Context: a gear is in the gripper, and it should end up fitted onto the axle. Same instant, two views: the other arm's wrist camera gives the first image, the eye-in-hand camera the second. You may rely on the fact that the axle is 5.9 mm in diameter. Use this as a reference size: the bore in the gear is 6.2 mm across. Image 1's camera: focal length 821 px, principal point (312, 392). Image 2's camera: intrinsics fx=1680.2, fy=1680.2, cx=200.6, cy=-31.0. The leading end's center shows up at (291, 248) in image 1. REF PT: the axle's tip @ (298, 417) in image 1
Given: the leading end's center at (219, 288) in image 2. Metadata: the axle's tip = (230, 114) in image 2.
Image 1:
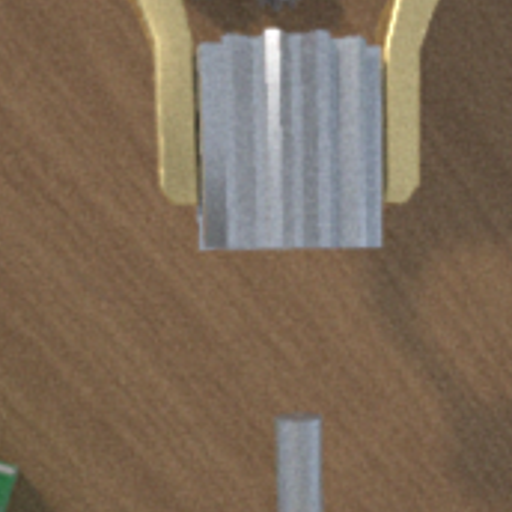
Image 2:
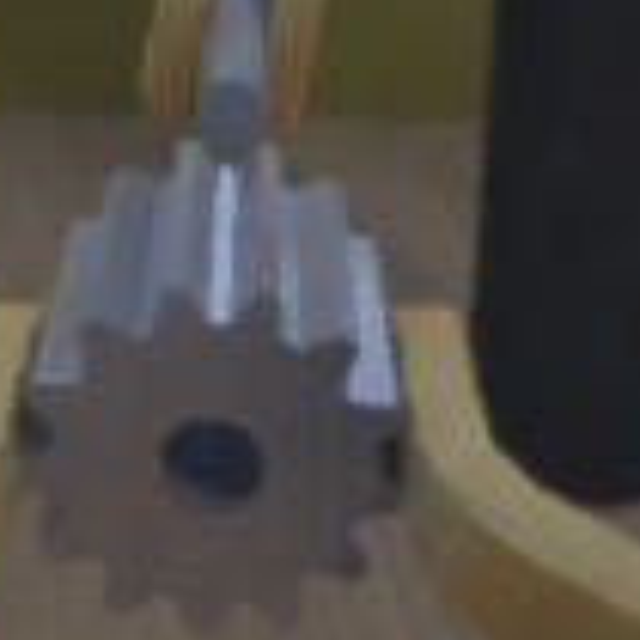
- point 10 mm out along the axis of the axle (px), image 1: (296, 335)
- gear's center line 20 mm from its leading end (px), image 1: (288, 80)
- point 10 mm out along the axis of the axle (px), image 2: (229, 159)
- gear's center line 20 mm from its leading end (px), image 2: (211, 440)
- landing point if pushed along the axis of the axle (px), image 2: (224, 178)
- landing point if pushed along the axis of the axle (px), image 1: (294, 408)

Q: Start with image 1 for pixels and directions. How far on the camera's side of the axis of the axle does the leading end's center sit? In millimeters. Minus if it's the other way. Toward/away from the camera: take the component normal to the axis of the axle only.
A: -5.6

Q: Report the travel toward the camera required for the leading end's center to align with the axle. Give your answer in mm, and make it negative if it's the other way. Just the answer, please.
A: 5.6
